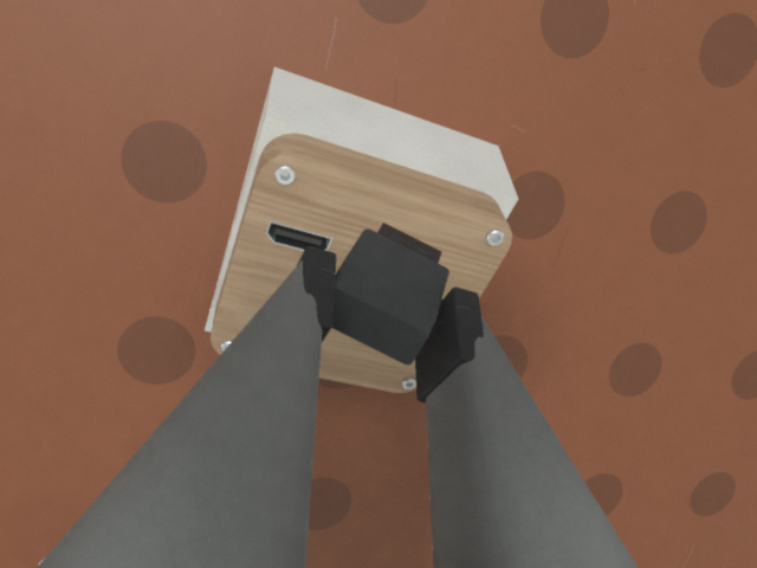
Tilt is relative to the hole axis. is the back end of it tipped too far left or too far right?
left
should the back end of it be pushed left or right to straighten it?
right
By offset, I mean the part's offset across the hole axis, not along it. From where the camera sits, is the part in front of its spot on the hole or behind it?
in front
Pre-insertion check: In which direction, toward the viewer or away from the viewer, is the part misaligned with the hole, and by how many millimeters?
Toward the viewer, 3.0 mm
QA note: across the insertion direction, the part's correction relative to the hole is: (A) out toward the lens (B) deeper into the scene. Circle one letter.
B
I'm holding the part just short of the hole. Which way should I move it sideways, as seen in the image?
Left.
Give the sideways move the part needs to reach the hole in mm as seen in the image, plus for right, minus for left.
-24.4 mm
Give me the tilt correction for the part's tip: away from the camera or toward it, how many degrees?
Toward the camera, 10°
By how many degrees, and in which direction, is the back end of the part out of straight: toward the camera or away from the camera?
10°, toward the camera
